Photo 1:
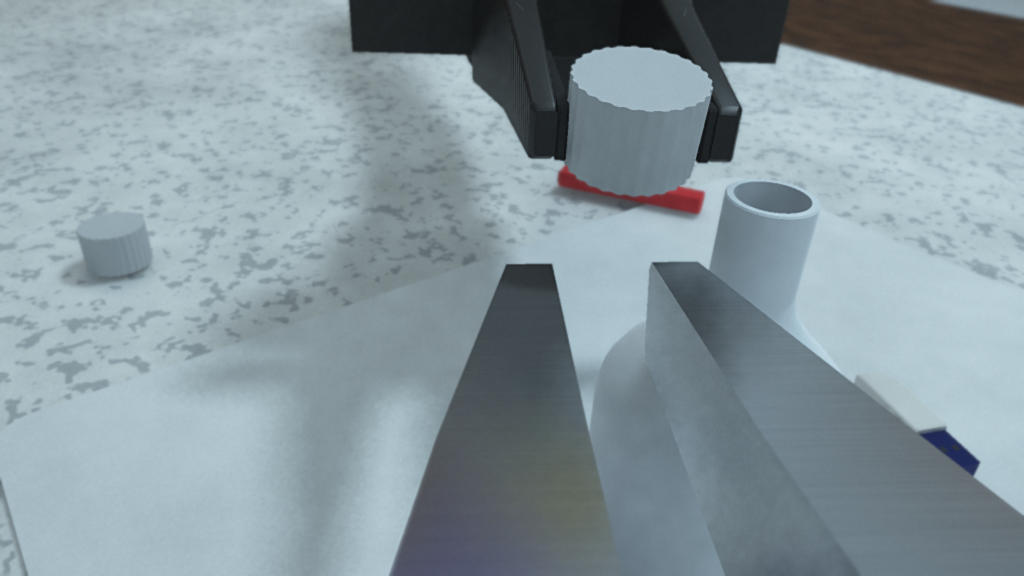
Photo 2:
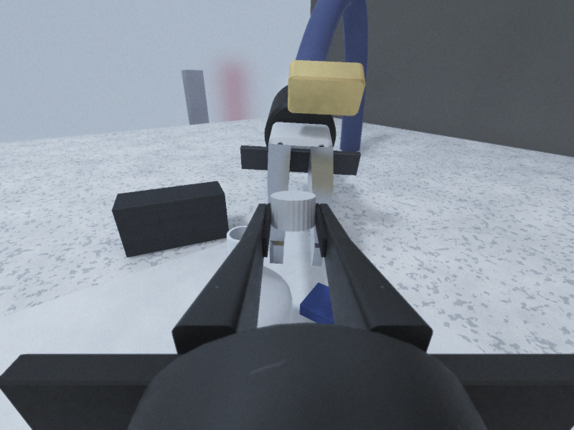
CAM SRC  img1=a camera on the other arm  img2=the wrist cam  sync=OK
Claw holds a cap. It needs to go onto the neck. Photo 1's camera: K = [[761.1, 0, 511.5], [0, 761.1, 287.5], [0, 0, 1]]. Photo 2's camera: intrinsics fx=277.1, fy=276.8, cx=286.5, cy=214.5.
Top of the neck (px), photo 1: [772, 196]
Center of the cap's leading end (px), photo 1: [627, 158]
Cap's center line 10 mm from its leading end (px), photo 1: [637, 100]
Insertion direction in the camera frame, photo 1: [-0.04, 0.85, 0.52]
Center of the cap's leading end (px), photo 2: [293, 224]
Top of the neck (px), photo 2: [242, 233]
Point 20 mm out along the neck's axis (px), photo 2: [239, 194]
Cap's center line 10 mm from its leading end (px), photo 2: [293, 203]
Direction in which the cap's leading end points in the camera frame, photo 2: [0.00, 0.96, 0.29]
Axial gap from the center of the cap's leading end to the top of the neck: 5.6 mm
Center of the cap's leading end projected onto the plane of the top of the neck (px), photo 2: [292, 234]
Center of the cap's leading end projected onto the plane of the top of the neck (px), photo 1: [622, 191]
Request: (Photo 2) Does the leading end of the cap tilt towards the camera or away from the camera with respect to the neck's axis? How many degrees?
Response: 10 deg towards
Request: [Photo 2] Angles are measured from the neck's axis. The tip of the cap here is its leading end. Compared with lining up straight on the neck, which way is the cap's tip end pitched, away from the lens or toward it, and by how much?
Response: Toward the lens, 10°
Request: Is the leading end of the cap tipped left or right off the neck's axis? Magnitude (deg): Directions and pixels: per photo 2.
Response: 1 deg left
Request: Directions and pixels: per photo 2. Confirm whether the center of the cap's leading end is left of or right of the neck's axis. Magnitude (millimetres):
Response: 24.1 mm right
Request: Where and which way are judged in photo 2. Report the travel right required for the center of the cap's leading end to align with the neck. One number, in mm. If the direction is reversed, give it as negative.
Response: -24.1
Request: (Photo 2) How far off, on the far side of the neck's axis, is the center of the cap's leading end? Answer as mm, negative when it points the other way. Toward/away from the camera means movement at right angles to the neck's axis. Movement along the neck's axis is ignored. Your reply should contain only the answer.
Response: -3.0
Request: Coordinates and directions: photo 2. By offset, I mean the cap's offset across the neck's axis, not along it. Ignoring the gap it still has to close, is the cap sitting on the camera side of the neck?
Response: Yes
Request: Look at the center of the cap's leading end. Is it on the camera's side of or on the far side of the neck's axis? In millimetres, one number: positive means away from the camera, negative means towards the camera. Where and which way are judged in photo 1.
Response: -6.8
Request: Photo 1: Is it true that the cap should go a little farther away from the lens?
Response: Yes
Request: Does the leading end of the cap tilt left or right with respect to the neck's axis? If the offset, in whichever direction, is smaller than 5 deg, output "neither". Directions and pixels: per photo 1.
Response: neither
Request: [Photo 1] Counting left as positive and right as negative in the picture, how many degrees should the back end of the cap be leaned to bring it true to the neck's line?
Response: 3°
